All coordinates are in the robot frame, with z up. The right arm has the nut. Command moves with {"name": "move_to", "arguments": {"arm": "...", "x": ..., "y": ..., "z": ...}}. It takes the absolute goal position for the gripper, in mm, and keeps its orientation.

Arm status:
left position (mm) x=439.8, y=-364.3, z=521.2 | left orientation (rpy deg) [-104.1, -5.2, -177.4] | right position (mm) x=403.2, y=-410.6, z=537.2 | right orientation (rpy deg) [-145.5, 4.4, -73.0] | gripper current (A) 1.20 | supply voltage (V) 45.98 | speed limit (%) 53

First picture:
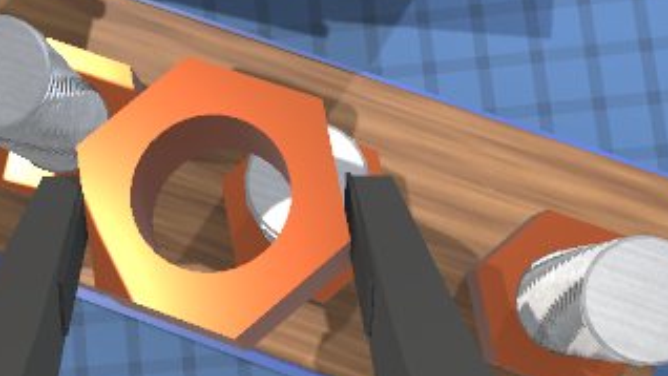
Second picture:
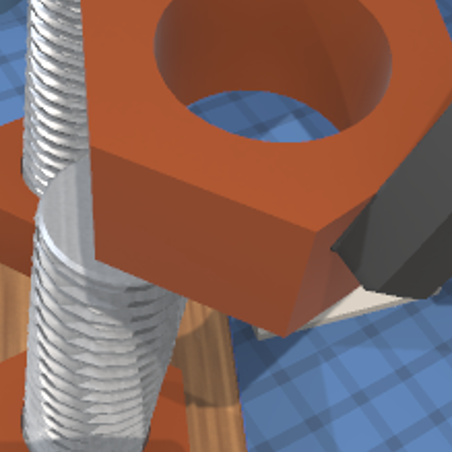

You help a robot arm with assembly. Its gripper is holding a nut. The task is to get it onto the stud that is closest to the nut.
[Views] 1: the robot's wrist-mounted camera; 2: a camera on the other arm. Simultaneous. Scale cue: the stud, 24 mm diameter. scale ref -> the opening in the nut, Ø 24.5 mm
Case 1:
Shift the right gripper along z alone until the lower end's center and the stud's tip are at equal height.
{"name": "move_to", "arguments": {"arm": "right", "x": 403.2, "y": -410.6, "z": 516.8}}
